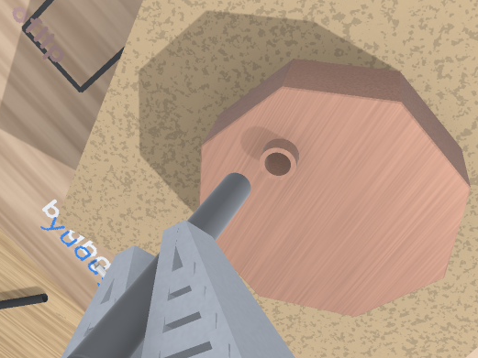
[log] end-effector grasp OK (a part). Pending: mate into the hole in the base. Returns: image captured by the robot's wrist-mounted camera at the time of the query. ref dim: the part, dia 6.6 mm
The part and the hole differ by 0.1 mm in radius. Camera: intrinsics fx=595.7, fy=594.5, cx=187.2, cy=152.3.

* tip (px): [236, 186]
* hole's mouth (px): [277, 164]
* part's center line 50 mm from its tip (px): [131, 317]
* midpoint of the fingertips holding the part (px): [163, 246]
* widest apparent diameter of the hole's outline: 27 px
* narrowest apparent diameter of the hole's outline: 23 px
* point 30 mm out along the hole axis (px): [256, 229]
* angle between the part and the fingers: 36 degrees
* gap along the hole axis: 25.3 mm
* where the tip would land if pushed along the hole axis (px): [257, 136]
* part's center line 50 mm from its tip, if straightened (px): [164, 356]
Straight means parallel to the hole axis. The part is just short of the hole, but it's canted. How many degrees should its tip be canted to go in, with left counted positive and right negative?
+7°
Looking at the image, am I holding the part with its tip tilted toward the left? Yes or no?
No
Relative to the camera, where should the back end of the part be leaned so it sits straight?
Away from the camera
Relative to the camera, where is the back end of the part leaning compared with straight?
Toward the camera
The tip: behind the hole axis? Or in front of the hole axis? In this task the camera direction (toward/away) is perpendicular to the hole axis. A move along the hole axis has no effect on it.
in front
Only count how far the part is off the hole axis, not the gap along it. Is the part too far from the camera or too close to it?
Too close to the camera, by 5.5 mm.
